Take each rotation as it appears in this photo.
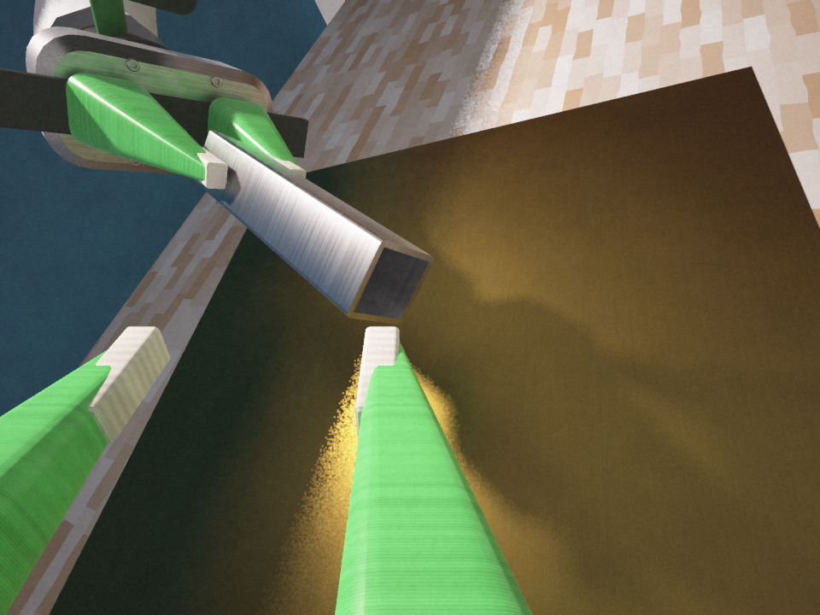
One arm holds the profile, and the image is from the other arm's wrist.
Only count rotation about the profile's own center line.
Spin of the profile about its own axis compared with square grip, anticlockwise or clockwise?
clockwise

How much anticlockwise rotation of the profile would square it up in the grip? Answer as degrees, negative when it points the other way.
16
